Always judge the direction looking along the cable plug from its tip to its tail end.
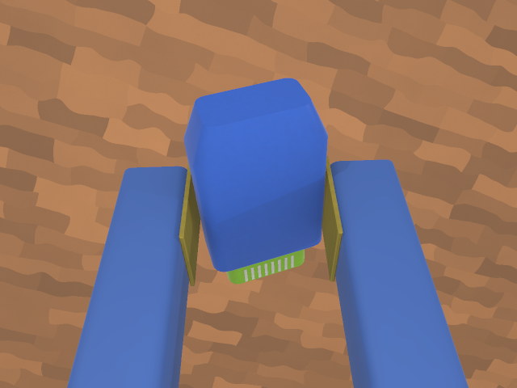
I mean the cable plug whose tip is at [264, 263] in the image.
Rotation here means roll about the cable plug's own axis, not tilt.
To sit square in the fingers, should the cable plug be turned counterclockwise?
Yes

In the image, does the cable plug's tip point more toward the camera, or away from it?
Away

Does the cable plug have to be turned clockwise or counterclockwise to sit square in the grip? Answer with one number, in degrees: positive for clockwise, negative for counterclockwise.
-17
